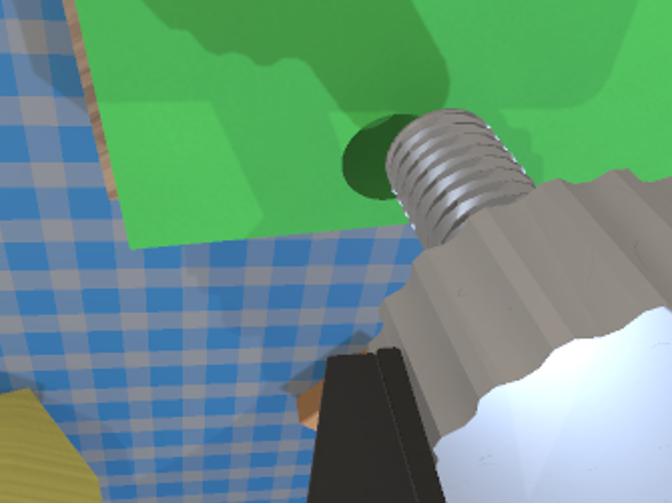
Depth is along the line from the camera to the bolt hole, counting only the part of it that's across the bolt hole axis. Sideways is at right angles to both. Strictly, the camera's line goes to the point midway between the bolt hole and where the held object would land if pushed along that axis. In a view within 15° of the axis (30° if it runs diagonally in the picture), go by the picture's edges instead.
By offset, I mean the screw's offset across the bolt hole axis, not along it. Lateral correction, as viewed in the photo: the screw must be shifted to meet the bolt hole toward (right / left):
Left
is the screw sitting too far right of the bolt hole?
yes
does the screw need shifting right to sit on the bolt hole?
no
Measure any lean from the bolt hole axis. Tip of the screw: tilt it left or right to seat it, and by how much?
Right by 3.0°
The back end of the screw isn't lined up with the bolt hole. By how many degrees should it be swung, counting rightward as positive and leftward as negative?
-3.0°
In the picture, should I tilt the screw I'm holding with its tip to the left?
No
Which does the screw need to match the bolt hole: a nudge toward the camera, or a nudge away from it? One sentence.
It needs a nudge away from the camera.
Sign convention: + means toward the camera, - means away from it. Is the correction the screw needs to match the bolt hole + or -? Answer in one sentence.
The correction is -.
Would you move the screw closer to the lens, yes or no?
No
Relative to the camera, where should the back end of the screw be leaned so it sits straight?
Toward the camera
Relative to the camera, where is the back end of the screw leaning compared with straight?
Away from the camera
